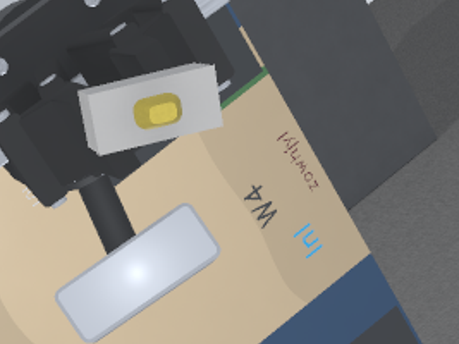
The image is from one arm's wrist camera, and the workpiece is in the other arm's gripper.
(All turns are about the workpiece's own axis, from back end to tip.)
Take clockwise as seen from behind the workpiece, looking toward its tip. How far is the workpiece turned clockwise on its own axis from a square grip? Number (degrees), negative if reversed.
-22.2
